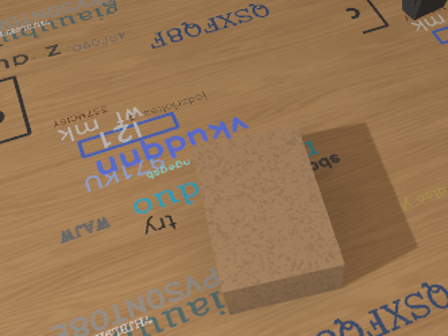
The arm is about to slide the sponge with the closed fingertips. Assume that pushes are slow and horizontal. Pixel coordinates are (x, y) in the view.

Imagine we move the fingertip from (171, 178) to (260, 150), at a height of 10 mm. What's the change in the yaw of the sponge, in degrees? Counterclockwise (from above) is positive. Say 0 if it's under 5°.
-37

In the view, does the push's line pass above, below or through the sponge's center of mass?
Above it

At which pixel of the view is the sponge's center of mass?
(265, 216)
